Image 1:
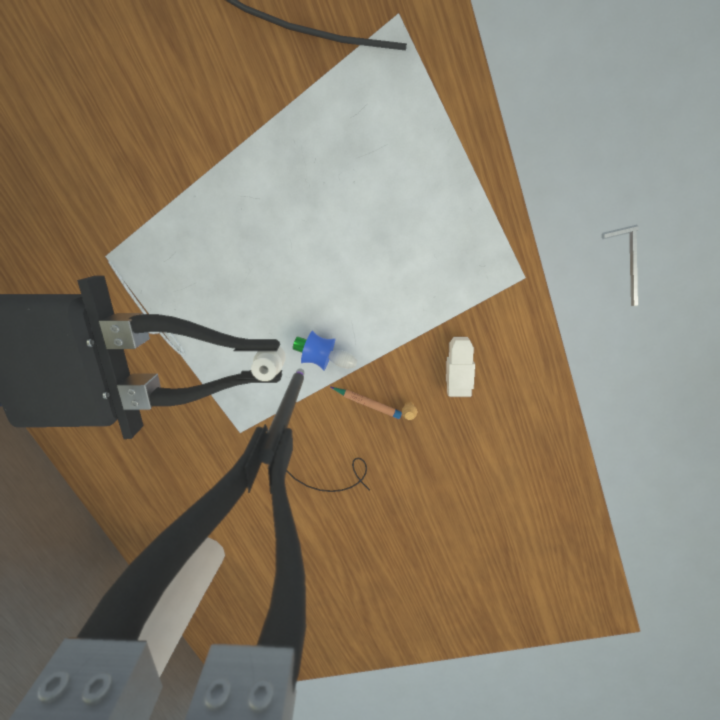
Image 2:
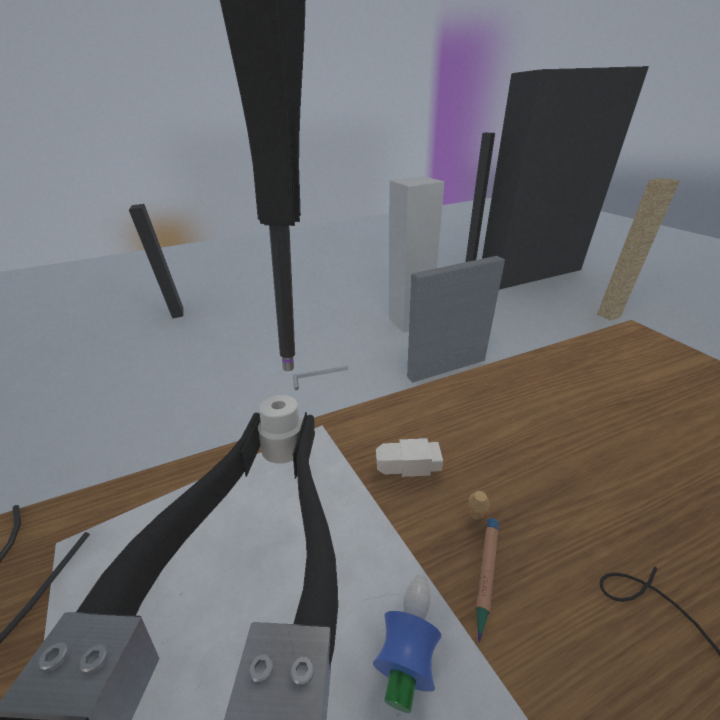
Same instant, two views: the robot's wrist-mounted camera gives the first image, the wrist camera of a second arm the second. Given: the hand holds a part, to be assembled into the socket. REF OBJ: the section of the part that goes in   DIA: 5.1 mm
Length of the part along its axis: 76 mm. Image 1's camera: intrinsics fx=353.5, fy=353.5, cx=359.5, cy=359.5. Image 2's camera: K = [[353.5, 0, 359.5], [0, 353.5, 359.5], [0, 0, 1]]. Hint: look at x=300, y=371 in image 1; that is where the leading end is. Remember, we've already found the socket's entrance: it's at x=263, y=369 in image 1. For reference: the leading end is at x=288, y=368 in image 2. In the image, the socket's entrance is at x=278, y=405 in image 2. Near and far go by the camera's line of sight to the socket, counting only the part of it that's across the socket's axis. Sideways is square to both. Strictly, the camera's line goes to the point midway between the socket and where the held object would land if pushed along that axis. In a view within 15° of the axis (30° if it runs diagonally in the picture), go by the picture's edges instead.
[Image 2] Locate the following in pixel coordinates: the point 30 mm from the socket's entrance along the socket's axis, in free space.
x=270, y=336
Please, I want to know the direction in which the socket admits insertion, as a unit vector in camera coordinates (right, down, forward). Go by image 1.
[-0.02, -0.38, 0.93]
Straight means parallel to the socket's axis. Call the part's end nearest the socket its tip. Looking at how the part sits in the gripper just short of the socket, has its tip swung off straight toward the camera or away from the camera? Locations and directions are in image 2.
Its tip has swung 2° away from the camera.
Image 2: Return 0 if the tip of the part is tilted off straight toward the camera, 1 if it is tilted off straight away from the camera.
1
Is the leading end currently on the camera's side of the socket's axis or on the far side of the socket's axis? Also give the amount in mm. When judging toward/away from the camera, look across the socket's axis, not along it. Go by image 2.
21.8 mm to the far side
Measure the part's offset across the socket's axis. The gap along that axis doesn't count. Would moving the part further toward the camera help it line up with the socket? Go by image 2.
Yes
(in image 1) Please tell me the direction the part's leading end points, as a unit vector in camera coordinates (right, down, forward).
[0.02, -0.41, 0.91]
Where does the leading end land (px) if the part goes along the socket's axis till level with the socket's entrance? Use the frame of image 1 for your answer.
x=301, y=369
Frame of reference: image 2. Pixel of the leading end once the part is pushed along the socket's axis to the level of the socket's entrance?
x=289, y=376
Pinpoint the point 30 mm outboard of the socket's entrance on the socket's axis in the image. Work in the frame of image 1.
x=250, y=393
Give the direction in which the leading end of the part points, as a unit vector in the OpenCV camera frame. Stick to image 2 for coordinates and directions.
[-0.05, 0.86, 0.50]
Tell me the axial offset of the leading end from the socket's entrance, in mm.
3.9
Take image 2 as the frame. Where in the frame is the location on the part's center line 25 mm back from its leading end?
x=285, y=317
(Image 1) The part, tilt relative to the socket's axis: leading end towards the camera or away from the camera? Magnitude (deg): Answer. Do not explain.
3 degrees towards
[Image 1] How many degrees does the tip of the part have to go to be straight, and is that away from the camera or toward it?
3°, away from the camera
